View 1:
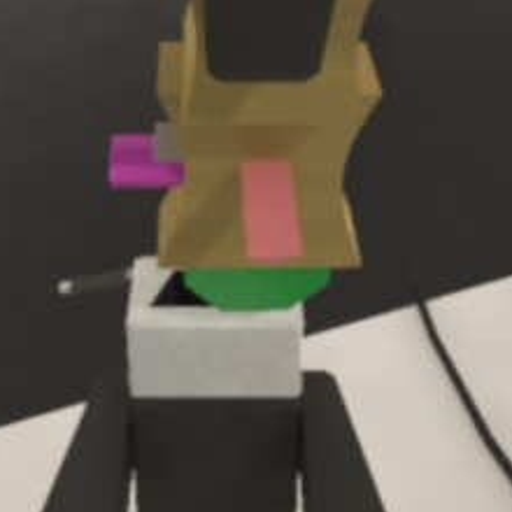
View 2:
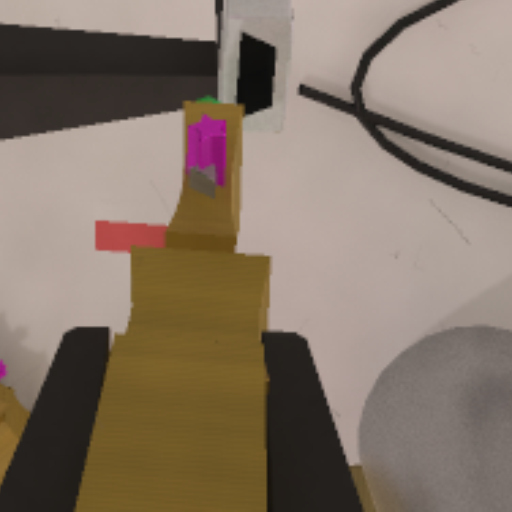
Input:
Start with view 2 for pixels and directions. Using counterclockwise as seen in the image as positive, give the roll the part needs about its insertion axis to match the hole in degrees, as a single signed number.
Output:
-2

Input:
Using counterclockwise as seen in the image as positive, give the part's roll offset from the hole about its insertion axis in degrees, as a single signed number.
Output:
2

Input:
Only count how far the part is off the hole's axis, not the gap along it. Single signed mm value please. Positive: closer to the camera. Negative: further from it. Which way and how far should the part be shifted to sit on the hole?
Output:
3.3

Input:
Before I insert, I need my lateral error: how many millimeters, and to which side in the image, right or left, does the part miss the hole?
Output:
5.7 mm, left

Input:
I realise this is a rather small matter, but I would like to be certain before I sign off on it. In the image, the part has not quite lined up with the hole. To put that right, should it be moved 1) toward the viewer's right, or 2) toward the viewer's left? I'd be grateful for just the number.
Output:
1

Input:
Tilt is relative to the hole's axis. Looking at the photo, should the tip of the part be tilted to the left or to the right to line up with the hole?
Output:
To the left.

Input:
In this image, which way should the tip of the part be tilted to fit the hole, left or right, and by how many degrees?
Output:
Left, 5 degrees

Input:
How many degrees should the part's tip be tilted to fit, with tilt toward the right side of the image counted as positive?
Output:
-5°
